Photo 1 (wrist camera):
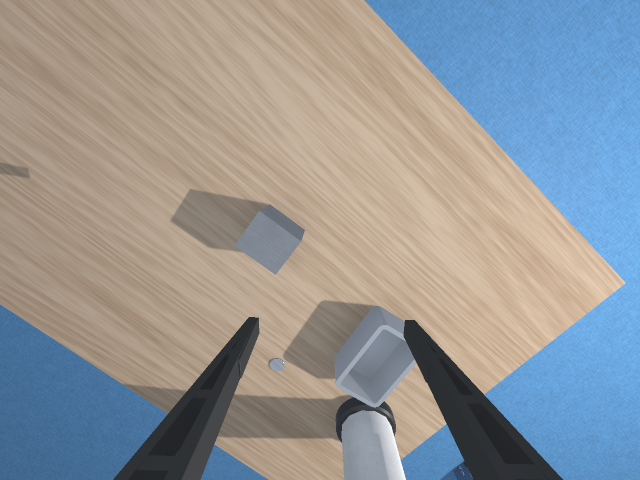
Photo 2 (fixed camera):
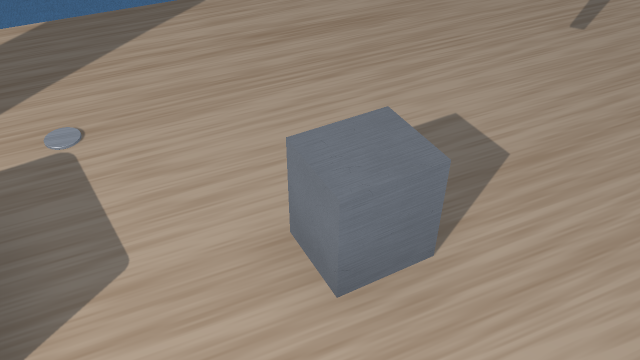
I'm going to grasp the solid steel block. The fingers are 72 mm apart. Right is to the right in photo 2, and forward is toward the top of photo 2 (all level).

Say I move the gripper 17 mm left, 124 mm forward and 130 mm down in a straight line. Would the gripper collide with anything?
No
